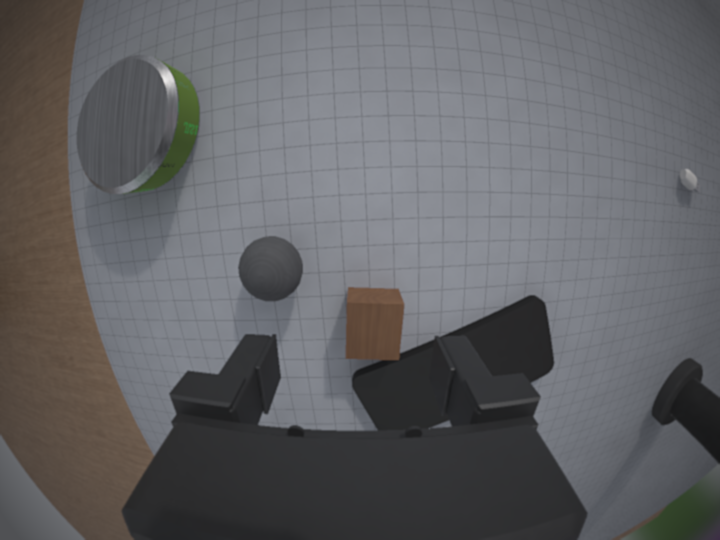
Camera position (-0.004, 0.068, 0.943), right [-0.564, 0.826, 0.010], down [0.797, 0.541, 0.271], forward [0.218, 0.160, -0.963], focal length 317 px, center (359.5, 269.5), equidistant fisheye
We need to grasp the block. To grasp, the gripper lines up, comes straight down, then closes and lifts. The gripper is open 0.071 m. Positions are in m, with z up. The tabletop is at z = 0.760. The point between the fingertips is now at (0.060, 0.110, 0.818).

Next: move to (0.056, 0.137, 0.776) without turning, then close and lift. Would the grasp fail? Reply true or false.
false

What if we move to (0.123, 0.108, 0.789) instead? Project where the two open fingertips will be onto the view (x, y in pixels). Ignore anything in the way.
(241, 396) and (352, 403)

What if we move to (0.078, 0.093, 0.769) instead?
(259, 321) and (373, 323)

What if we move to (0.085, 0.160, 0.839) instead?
(337, 461) and (478, 453)
